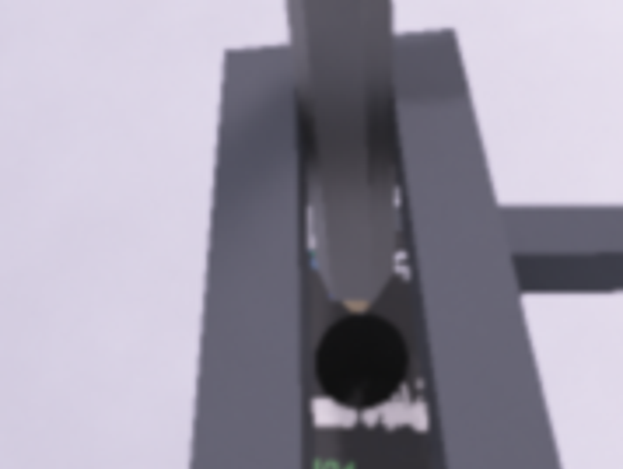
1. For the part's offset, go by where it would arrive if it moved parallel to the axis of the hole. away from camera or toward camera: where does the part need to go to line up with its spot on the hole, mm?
toward camera, 4.6 mm
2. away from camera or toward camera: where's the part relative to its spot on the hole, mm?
away from camera, 4.6 mm
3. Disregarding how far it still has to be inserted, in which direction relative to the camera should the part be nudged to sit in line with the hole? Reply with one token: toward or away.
toward
